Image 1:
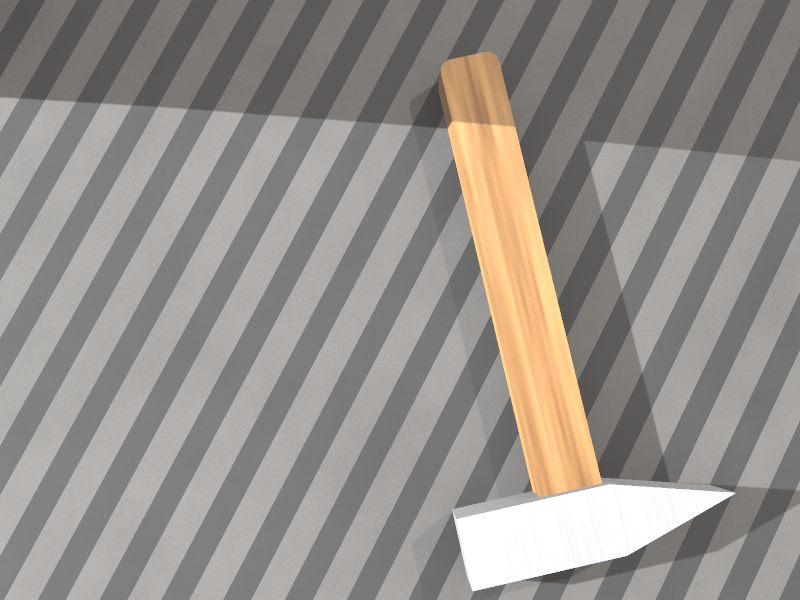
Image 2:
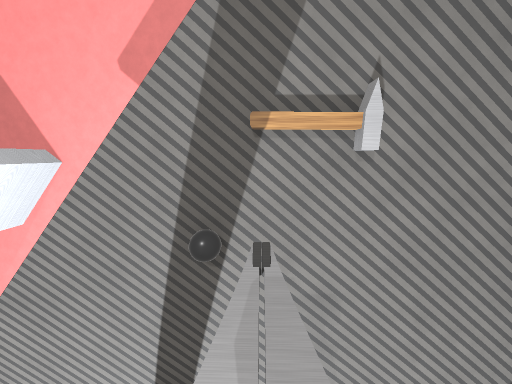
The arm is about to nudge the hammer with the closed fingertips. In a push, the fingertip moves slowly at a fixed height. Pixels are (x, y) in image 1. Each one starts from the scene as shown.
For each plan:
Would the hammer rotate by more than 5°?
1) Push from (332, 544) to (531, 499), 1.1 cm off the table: No.
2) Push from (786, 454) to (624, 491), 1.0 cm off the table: Yes.
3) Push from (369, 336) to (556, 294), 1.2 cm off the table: Yes.
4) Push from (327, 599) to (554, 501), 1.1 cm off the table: No.
